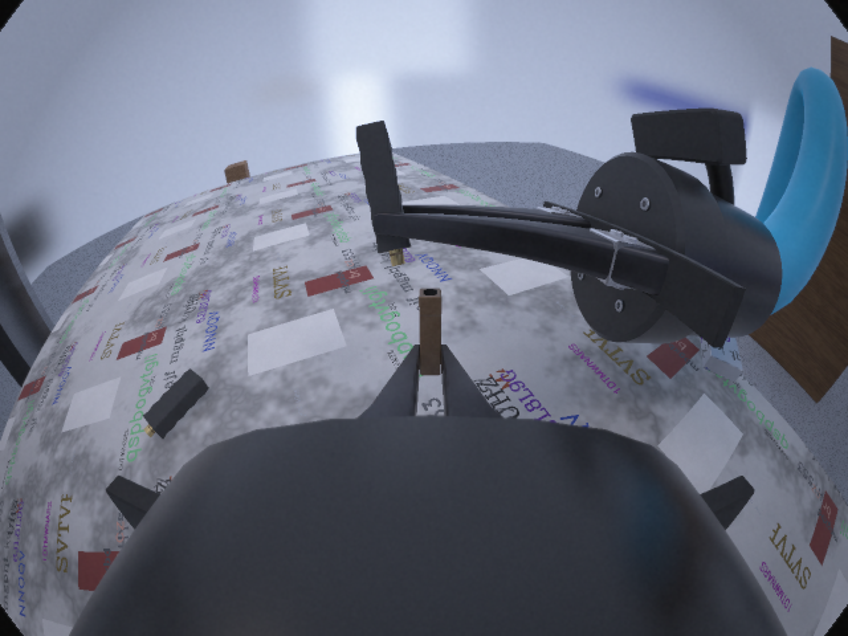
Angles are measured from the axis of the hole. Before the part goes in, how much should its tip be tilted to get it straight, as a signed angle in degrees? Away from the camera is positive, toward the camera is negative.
+10°

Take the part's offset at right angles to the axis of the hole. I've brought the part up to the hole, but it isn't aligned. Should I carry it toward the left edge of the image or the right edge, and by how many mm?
The right edge, 11 mm

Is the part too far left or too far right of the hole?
left

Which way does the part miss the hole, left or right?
left

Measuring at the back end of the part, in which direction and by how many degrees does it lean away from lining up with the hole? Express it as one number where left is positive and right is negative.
+10°

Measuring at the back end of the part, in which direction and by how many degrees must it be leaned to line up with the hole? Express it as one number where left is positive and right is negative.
-10°

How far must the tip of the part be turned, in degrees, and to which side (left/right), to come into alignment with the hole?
10 degrees, left
